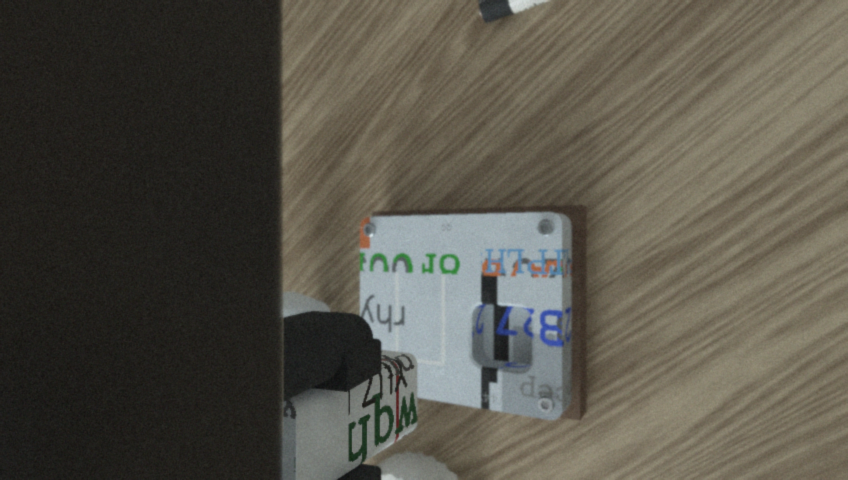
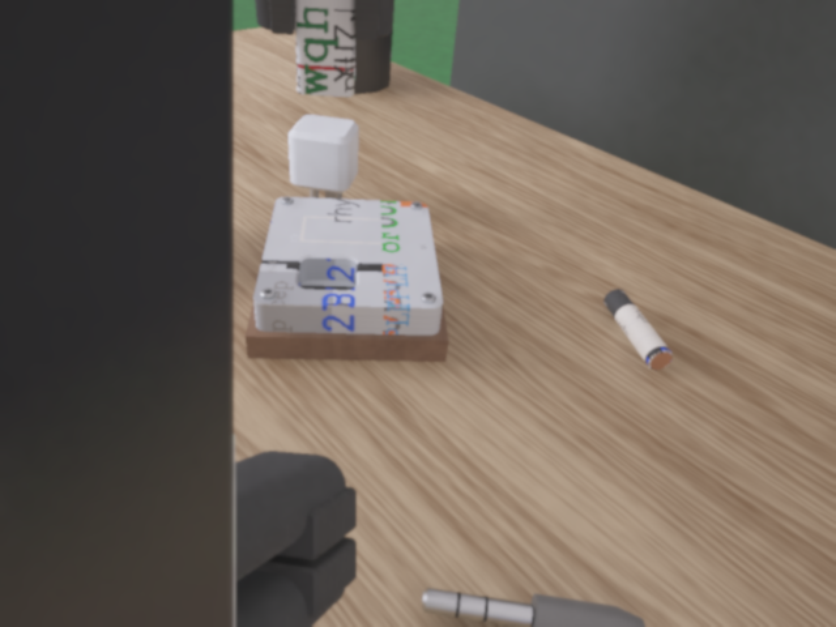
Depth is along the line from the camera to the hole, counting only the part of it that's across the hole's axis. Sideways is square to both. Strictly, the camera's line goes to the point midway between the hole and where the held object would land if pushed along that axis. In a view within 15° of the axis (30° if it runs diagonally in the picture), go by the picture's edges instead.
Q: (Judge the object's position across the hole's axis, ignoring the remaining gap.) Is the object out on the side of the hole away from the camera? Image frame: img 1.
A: Yes

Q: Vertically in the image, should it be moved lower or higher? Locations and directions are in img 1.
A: Lower

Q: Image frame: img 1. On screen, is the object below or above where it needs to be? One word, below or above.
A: above
